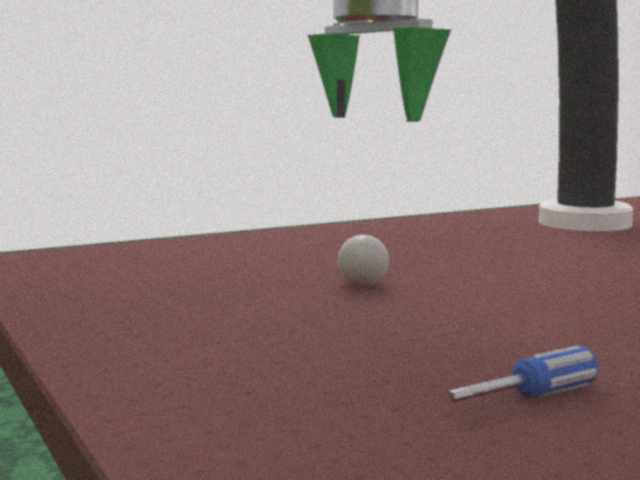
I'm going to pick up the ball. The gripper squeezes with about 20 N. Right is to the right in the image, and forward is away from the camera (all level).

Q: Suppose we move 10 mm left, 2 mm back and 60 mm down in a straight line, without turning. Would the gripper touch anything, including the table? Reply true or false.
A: false
